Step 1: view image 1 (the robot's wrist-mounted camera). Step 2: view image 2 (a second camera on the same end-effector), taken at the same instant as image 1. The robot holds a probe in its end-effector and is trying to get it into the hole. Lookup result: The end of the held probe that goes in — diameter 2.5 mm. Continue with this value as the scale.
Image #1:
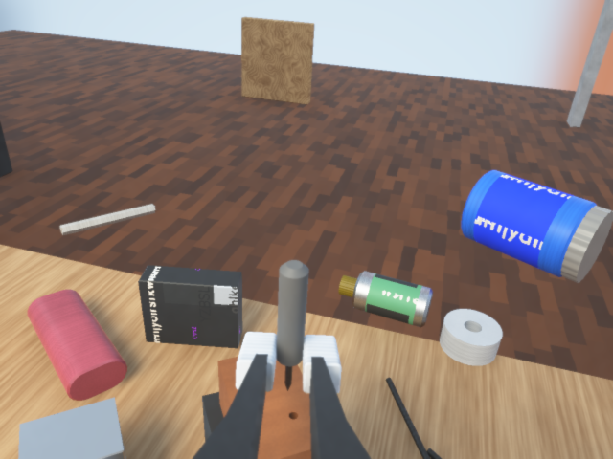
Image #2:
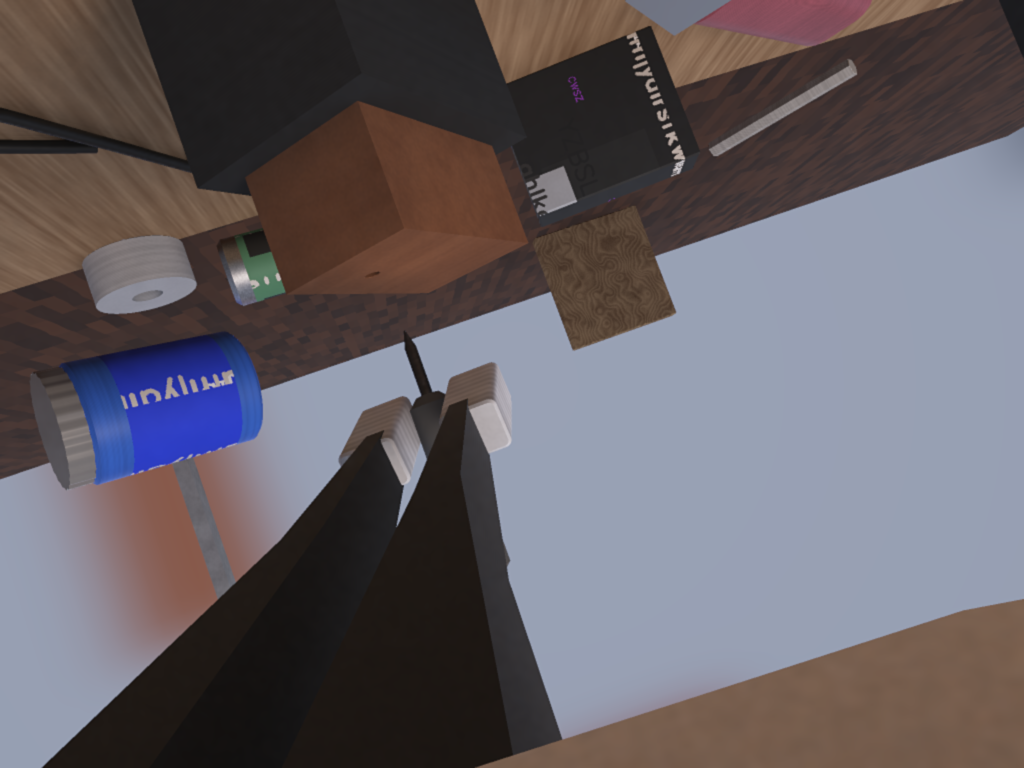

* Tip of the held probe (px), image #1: [287, 390]
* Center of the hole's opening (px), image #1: [293, 415]
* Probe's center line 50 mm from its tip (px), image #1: [294, 272]
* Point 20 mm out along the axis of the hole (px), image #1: [295, 375]
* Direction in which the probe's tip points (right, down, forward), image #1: [-0.06, 0.87, 0.49]
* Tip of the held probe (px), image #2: [404, 330]
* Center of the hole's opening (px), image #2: [372, 275]
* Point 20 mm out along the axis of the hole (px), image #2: [404, 365]
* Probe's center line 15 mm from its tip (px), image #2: [429, 399]
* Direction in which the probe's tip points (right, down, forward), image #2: [-0.34, -0.94, 0.07]
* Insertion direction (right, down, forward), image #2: [-0.35, -0.94, 0.06]
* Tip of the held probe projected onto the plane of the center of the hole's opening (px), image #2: [382, 269]
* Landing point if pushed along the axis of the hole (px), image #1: [286, 416]

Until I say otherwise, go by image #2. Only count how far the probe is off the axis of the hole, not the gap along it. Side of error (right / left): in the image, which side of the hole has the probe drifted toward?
Right

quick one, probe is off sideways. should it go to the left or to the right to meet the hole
to the left

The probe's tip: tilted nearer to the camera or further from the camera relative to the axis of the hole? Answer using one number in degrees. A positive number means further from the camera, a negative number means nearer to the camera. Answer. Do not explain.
0

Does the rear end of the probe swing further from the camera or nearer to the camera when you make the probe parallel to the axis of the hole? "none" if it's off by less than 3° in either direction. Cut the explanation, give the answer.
none

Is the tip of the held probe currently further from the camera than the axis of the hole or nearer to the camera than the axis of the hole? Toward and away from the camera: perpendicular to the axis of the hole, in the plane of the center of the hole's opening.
Nearer

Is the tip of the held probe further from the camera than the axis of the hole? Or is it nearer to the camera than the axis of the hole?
Nearer
